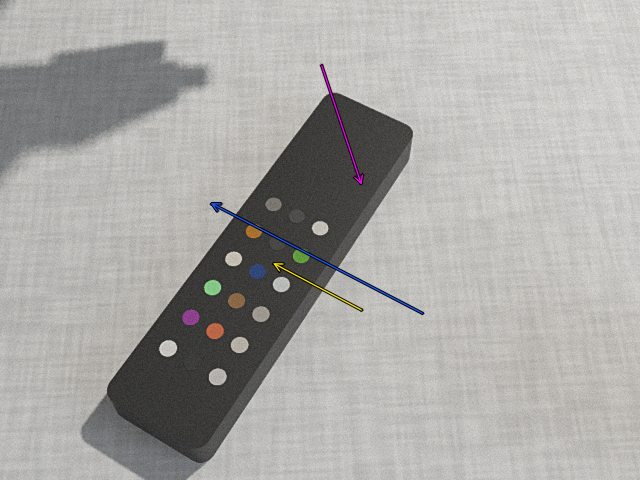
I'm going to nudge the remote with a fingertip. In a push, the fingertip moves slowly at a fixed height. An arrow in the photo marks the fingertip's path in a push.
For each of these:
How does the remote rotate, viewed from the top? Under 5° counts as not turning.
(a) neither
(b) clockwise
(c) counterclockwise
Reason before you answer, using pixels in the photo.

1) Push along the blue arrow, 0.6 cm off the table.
Center of mass: [273, 261]
Path: [422, 313] to [211, 203]
Looking along the push, its line passes 1.3 cm right of the center of mass.
Pushing on the right turns it counterclockwise.
Answer: c
